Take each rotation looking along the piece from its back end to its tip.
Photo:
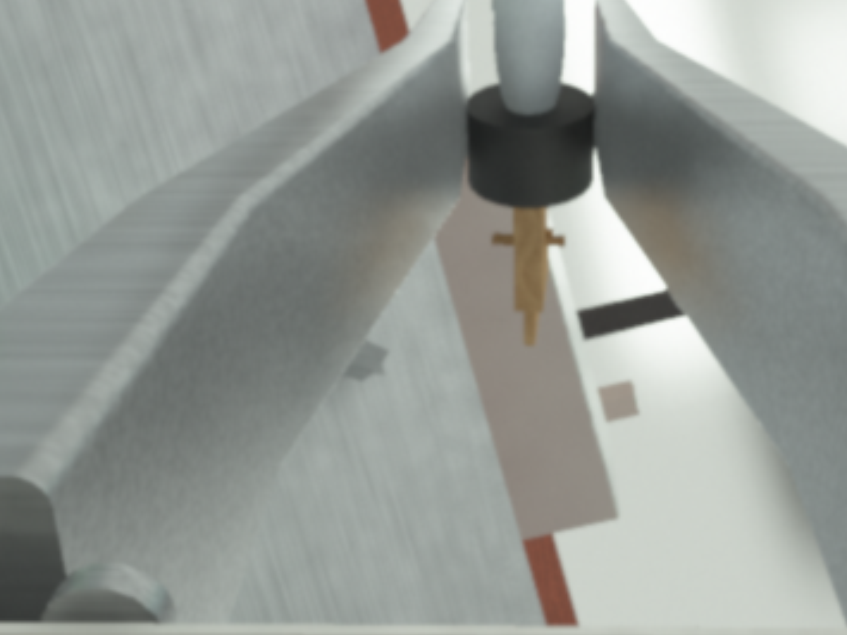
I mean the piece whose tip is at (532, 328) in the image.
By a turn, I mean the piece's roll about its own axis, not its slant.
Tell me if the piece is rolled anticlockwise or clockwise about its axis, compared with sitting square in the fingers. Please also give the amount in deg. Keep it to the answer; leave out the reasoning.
5° clockwise
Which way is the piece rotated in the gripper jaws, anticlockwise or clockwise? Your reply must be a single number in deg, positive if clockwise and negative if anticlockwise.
5
